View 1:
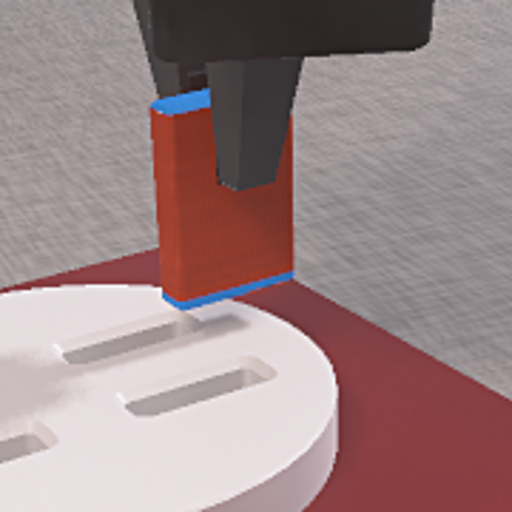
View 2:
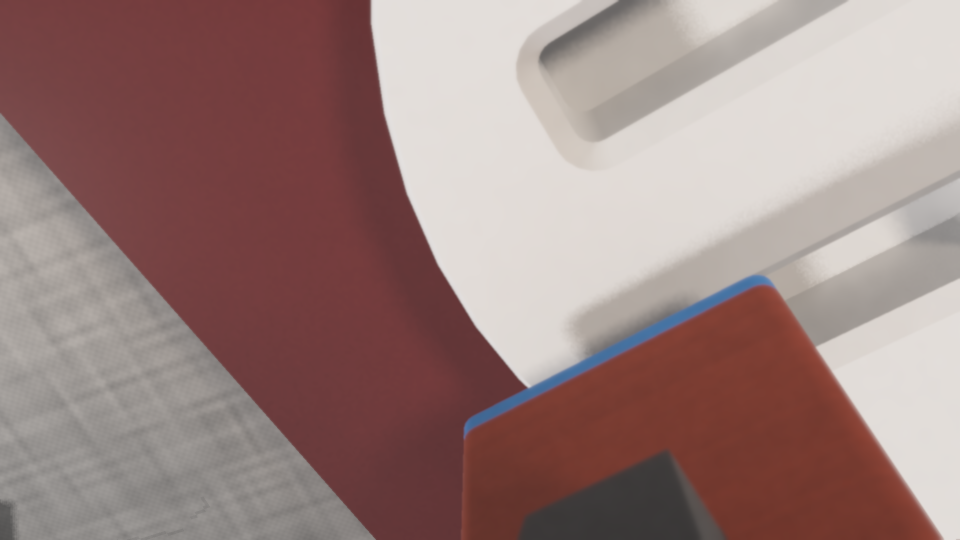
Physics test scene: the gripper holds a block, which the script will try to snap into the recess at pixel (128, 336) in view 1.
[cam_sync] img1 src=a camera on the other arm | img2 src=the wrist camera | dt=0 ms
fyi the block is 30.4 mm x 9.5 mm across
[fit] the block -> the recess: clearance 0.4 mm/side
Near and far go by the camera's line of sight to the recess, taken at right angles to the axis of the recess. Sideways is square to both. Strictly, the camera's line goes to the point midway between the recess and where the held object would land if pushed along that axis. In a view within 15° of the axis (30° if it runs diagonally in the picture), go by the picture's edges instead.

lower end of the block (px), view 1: (228, 290)
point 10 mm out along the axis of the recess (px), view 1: (125, 294)
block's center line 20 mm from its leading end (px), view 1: (225, 203)
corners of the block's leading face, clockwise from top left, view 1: (164, 300), (273, 269), (292, 280), (181, 312)
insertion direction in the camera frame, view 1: [0.06, 0.83, 0.56]
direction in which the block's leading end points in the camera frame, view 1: [0.06, 0.82, 0.57]
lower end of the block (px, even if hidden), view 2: (627, 383)
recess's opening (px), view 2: (857, 293)
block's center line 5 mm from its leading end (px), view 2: (636, 416)
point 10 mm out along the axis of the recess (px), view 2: (902, 347)
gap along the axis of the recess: 8.0 mm
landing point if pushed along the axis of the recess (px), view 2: (615, 337)
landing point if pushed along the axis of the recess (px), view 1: (230, 323)
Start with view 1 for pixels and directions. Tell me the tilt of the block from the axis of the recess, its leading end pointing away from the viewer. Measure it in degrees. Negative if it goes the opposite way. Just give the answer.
0
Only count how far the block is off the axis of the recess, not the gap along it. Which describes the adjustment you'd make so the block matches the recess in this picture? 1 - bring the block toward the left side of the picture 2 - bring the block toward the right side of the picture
1
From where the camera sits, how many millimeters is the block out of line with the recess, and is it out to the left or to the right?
23.2 mm, to the right
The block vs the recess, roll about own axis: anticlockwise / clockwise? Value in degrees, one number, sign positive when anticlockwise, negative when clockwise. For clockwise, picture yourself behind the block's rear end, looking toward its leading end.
0
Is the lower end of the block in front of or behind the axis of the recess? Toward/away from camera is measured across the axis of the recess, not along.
behind
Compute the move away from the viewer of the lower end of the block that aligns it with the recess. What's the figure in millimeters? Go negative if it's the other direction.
-3.6
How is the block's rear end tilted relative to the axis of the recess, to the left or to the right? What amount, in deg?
0°
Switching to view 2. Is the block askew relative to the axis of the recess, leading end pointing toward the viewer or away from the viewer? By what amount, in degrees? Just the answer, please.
0°
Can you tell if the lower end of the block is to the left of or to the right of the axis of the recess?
left
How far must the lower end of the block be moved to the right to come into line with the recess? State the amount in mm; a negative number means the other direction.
22.3
